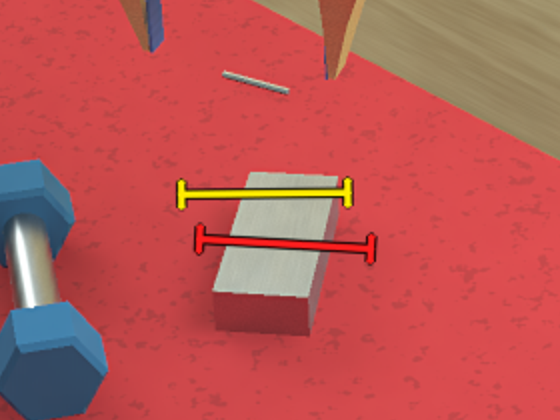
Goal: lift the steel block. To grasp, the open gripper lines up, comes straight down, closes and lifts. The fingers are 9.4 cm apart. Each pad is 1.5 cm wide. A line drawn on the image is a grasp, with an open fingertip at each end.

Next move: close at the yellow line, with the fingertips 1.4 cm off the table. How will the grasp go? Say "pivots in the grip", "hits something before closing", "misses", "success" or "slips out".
pivots in the grip
